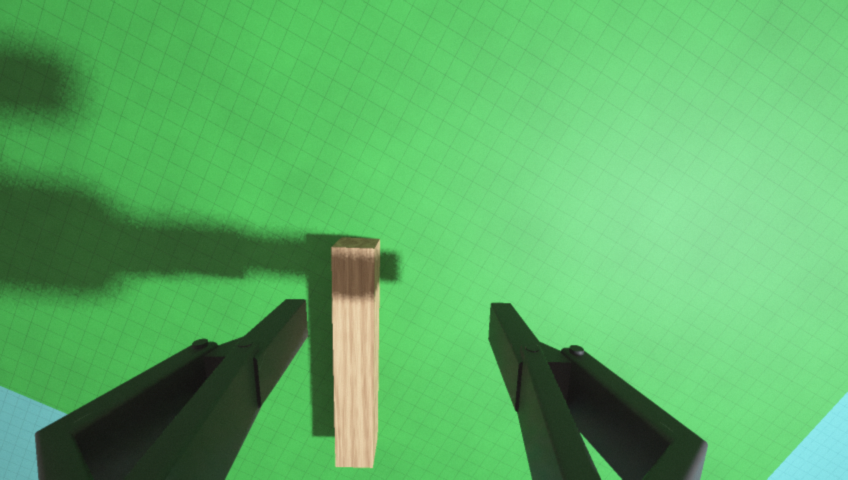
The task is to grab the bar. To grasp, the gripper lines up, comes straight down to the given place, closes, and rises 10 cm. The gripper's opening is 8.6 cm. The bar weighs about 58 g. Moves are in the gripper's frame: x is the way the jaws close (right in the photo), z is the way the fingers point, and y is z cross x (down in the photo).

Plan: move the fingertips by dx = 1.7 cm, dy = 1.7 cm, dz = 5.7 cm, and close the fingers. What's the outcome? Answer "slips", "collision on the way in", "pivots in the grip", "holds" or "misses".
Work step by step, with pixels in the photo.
Open fingertips: (363, 304) and (497, 306)
Their height above the table: 1.0 cm
Way in: a finger hits the bar at (358, 329).
Answer: collision on the way in
